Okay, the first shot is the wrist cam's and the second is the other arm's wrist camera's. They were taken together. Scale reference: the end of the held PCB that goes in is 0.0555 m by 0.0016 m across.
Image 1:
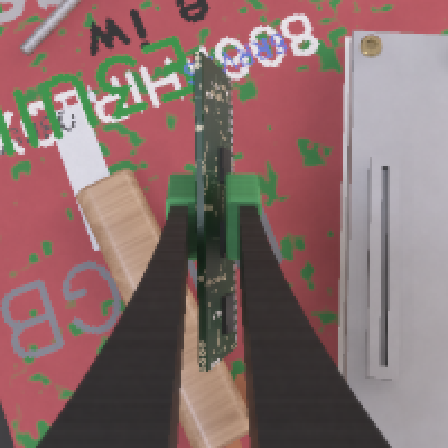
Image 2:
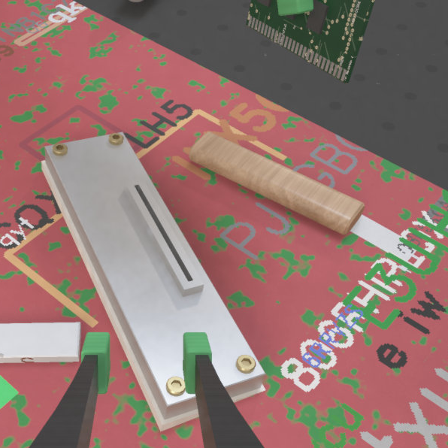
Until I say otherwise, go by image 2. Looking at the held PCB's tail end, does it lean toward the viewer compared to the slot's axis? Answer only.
No

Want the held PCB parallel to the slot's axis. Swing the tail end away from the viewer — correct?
No

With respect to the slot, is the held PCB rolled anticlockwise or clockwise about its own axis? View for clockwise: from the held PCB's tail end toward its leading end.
Anticlockwise

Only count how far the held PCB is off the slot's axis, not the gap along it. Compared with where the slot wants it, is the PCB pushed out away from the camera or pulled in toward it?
Pushed out

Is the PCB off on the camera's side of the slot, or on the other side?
the other side
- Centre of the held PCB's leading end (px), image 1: (231, 209)
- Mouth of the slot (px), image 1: (384, 262)
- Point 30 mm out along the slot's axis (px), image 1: (400, 246)
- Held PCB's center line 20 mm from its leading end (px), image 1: (213, 208)
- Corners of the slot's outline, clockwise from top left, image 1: (381, 166), (389, 166), (387, 365), (379, 365)
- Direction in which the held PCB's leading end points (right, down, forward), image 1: [0.18, 0.14, 0.97]
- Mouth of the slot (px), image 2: (161, 230)
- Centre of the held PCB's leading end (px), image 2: (292, 52)
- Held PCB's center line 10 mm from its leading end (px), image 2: (300, 22)
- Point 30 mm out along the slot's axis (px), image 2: (170, 173)
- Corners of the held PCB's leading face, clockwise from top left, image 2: (246, 26), (250, 25), (346, 82), (343, 82)
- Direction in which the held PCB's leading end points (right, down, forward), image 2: [-0.13, 0.80, 0.59]
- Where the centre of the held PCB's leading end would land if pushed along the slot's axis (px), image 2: (249, 206)
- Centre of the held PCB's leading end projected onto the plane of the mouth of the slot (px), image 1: (237, 259)

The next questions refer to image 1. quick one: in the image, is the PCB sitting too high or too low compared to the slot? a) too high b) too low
a

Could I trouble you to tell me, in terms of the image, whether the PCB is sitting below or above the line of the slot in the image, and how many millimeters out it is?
Above, 1.2 mm
